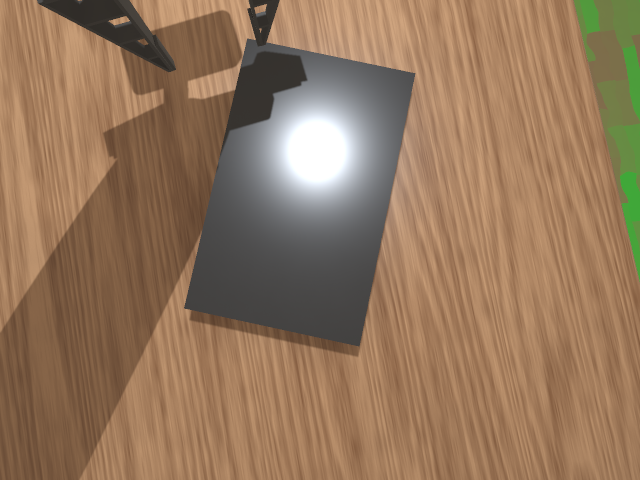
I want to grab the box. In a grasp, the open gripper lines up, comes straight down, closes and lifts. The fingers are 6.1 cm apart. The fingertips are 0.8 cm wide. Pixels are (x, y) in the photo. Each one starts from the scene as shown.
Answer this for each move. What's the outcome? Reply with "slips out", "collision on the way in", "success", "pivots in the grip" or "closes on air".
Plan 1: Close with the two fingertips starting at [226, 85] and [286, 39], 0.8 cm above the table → slips out
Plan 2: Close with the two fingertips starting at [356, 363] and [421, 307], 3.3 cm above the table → closes on air
